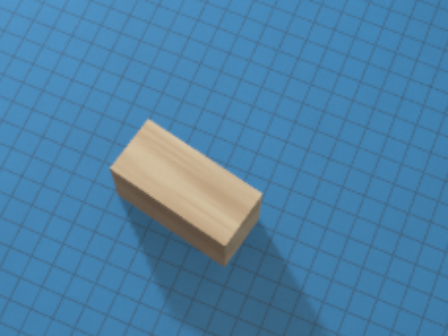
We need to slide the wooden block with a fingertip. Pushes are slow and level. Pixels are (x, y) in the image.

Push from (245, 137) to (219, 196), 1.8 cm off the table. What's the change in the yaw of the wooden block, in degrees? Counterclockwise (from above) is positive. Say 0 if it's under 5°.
-34
